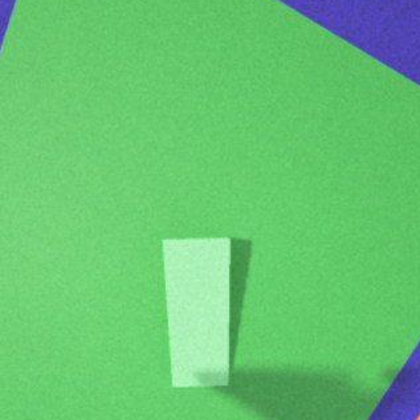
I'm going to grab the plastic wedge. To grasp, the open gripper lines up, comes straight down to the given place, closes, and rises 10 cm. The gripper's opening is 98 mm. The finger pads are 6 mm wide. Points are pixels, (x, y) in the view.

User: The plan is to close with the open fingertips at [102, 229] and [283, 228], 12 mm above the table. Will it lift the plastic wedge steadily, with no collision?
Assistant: No.
